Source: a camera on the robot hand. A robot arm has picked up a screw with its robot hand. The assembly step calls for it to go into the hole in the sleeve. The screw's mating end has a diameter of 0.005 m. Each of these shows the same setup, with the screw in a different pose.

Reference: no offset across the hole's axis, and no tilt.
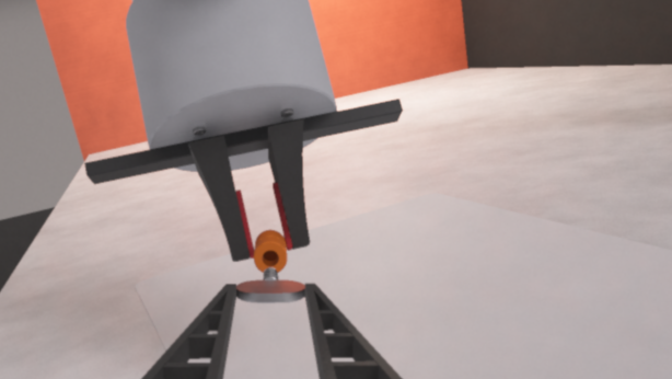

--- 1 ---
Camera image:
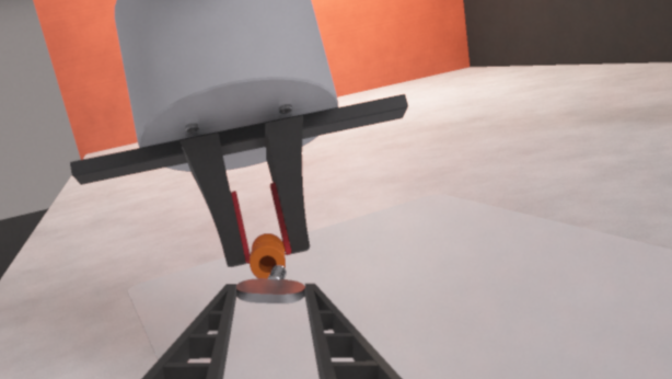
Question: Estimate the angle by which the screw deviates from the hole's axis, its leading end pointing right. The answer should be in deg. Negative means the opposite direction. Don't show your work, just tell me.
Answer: 9
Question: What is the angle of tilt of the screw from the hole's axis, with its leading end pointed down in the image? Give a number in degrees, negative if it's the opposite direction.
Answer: -2
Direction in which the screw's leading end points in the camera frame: [0.15, -0.27, 0.95]

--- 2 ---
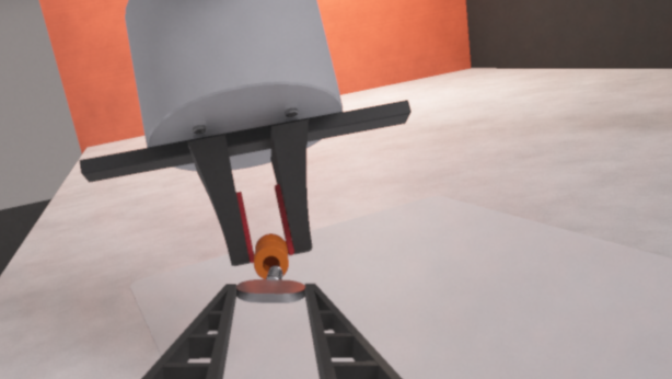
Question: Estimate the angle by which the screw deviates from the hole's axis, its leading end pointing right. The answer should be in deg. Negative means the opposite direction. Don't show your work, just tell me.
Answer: 5
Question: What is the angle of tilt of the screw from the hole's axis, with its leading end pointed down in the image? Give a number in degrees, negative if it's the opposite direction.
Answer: -1
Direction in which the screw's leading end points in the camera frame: [0.08, -0.25, 0.97]

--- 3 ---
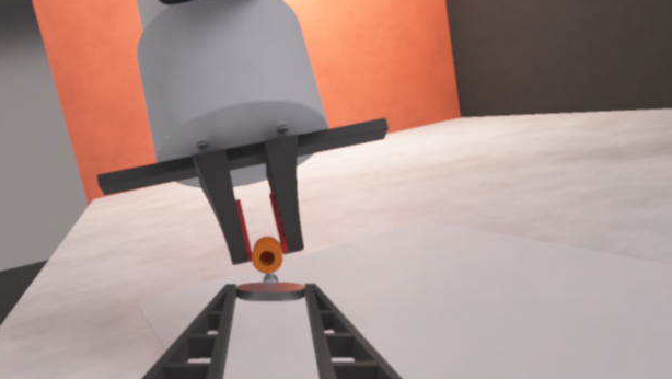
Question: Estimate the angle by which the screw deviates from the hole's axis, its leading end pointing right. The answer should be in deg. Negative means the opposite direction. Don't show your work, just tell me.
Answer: 0
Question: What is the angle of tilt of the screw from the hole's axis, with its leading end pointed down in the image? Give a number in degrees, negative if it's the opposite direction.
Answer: 0
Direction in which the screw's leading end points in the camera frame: [-0.01, -0.15, 0.99]

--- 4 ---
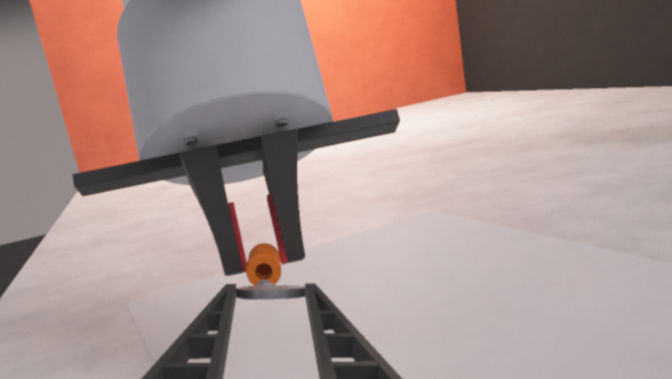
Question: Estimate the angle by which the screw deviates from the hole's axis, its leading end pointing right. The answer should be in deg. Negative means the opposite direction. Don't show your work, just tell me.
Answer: -7
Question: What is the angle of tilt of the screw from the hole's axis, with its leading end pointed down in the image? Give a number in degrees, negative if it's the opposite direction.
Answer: 9
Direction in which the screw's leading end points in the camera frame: [-0.13, -0.03, 0.99]

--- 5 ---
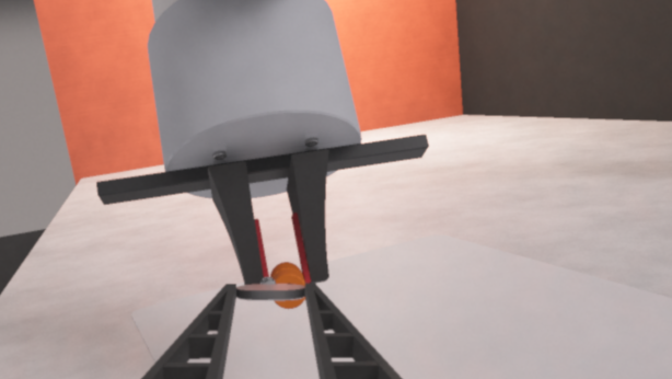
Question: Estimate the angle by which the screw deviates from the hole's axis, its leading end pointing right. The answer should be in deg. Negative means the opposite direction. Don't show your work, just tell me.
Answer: -2
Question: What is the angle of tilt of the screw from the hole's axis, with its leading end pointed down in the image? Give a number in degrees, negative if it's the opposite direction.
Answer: 6
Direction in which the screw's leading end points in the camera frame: [-0.06, -0.08, 1.00]
